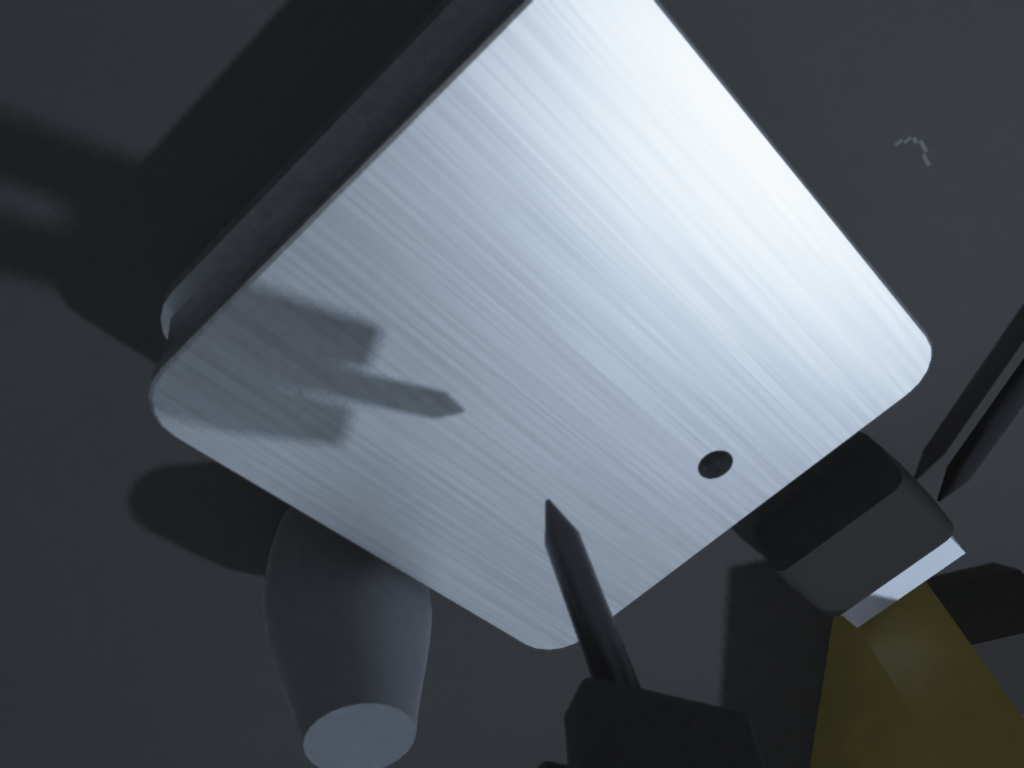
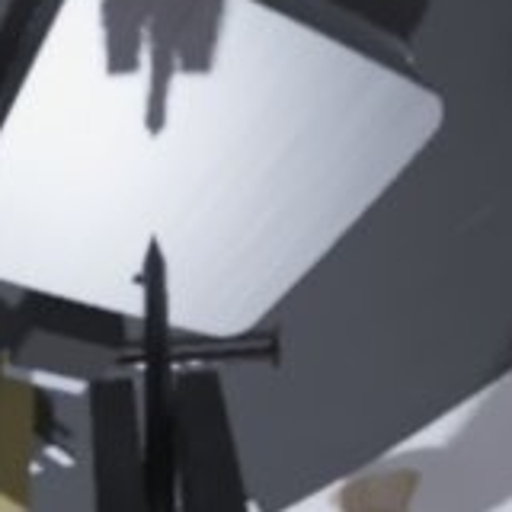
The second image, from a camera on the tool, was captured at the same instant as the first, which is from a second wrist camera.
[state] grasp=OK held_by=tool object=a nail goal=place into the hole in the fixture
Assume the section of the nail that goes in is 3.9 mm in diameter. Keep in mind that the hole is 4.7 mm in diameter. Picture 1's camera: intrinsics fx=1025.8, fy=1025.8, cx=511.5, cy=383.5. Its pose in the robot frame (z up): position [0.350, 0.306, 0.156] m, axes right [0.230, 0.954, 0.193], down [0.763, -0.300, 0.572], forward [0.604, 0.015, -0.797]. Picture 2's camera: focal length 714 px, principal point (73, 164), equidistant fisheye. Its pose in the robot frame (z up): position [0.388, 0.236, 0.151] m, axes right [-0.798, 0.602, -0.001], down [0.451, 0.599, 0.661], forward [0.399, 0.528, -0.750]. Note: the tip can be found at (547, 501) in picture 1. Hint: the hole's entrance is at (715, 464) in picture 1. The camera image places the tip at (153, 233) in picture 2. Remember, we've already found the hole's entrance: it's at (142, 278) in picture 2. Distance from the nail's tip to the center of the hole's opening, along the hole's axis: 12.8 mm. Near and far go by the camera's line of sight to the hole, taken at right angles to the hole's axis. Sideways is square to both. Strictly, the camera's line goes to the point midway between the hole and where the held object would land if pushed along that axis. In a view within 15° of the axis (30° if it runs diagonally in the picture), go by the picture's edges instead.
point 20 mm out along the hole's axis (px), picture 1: (778, 579)
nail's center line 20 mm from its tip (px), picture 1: (604, 652)
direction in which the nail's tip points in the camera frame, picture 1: [-0.24, -0.62, 0.75]
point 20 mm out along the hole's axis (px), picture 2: (149, 366)
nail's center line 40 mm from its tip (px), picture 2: (160, 483)
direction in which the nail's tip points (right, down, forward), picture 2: [0.04, -0.71, 0.70]
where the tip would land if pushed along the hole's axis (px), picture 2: (146, 177)
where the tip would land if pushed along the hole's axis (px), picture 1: (523, 428)
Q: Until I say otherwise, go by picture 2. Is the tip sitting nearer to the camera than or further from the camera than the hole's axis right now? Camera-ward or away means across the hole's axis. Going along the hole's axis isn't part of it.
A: nearer
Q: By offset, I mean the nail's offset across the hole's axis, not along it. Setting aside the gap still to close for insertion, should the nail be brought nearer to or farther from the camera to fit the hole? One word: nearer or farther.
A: farther
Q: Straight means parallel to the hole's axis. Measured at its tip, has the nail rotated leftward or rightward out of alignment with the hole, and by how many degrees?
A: Rightward, 2.8°
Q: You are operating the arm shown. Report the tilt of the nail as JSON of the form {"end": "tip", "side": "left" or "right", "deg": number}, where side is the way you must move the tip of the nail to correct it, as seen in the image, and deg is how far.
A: {"end": "tip", "side": "left", "deg": 2.8}
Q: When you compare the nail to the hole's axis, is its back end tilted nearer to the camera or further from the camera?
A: further
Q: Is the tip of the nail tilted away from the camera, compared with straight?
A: No
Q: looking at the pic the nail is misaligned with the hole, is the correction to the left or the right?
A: to the left
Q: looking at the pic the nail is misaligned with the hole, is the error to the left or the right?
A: to the right
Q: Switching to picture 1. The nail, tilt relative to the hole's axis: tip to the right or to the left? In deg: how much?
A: left, 1.1°
